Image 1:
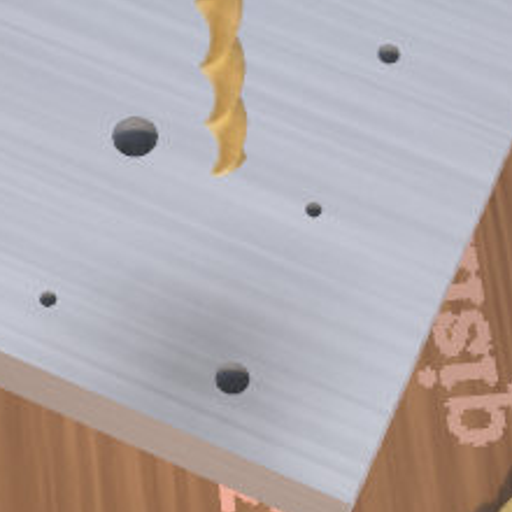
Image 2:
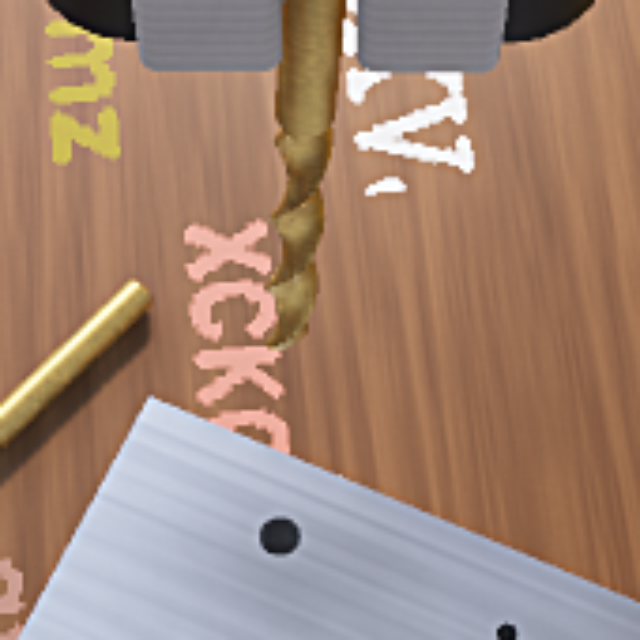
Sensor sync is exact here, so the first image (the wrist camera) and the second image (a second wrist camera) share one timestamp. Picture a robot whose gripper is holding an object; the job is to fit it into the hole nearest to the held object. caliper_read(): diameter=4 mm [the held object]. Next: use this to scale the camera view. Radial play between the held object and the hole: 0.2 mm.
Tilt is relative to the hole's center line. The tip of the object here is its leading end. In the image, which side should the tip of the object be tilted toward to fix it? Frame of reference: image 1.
Left
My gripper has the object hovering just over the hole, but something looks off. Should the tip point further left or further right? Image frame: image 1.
Further left.
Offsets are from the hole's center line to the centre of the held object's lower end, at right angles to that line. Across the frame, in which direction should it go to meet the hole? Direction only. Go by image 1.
right
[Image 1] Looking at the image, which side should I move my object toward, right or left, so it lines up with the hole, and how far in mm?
Right, 2 mm
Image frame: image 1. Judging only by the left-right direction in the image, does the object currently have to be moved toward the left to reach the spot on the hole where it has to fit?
No
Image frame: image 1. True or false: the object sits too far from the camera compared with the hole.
True
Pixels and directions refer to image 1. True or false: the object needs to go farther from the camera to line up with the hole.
False
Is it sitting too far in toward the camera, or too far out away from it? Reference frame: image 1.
Too far out away from it
